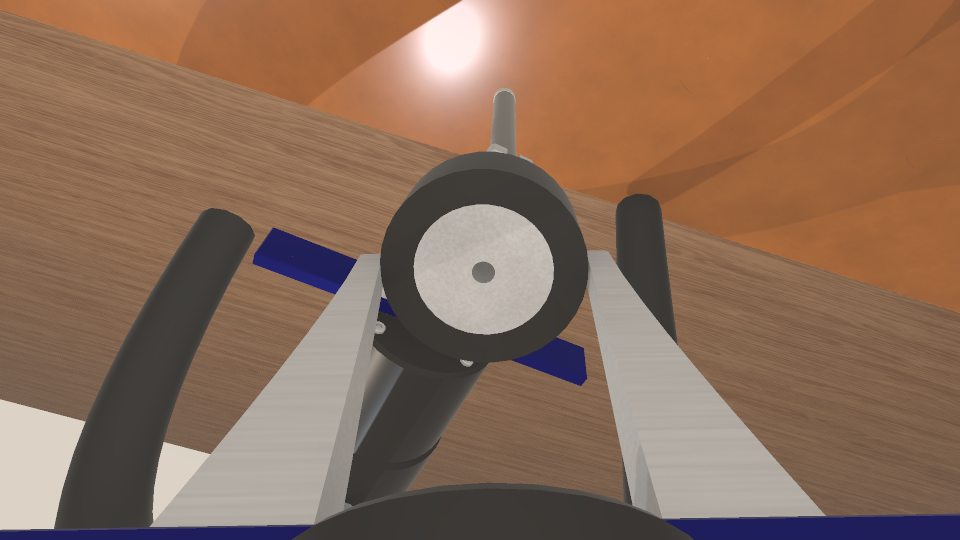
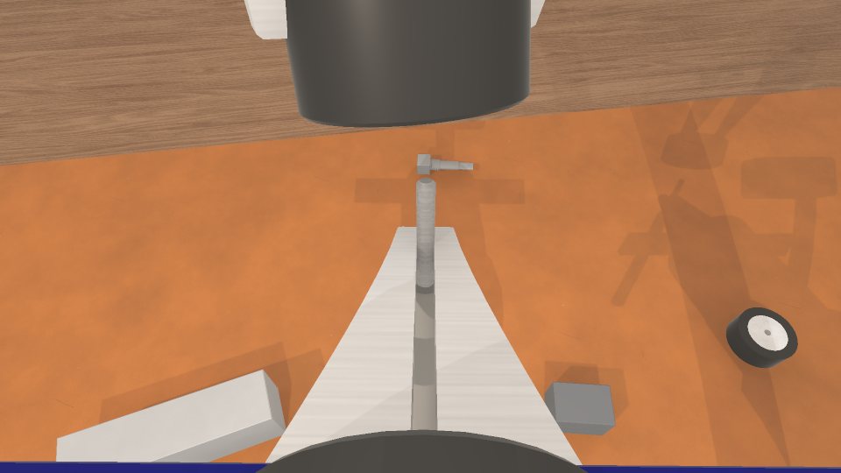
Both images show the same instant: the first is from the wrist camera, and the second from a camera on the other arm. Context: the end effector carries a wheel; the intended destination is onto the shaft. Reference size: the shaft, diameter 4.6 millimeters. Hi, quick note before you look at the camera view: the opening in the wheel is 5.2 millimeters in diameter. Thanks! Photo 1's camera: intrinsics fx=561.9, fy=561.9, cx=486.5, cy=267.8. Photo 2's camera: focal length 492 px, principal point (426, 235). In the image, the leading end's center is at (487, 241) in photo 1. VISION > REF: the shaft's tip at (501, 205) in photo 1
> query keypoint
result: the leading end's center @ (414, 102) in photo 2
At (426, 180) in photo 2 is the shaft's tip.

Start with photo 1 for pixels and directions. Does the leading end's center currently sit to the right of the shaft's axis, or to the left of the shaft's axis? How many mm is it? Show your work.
Leading end at (487, 241), shaft at (501, 205)
Gap along the axis ≈ 19.4 mm
Pushed straight on, it lands at (489, 208)
Its miss has a component of 11.3 px to the left
Scale that way ≈ 3.48 px/mm
Offset = 11.3 / 3.48 = 3.2 mm
Final answer: Left, 3.2 mm
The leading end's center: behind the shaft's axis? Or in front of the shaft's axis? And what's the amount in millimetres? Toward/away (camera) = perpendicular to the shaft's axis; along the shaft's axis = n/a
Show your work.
Photo 1: leading end at (487, 241), shaft at (501, 205)
Photo 2: leading end at (414, 102), shaft at (426, 180)
Let g be the gap along the axis, d the offset away from photo 1's camera, and s the offset to the right in photo 1
s ≈ -3.3 mm
In photo 1 it looks 9.5 mm out along the axis: 0.44 g + 0.9 d + 0.02 s = 9.5
In photo 2 it looks 16.1 mm out along the axis: 0.89 g - 0.43 d + 0.18 s = 16.1
Solving: g = 19.3 mm, d = 1.2 mm
Final answer: Behind, 1.2 mm
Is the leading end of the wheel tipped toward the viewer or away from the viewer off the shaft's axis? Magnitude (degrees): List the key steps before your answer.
If it were straight, the wheel would be seen about 30° from end-on
It's seen about 19° from end-on
Its back end leans 30 - 19 = 11° toward the viewer, so its leading end points away from the viewer
Final answer: Away, 11 degrees
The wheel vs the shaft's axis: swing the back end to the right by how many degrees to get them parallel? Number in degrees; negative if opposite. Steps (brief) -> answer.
Leading end at (487, 241)
20 mm back along its center line: (483, 270)
If it were straight, that would be at (484, 285)
The difference has a component of 1.6 px to the left
At about 4.39 px/mm, that's 1.6 / 4.39 = 0.4 mm
Its back end leans asin(0.4 / 20) = 1° that way, so its leading end points to the right
Final answer: +1
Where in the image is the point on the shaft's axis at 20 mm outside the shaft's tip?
(500, 239)
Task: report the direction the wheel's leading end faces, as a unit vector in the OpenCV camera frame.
[0.05, -0.37, 0.93]
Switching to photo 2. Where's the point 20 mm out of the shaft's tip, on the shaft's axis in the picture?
(426, 95)
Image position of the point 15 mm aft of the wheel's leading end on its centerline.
(407, 23)
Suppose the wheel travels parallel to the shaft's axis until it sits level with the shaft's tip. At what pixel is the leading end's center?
(414, 185)
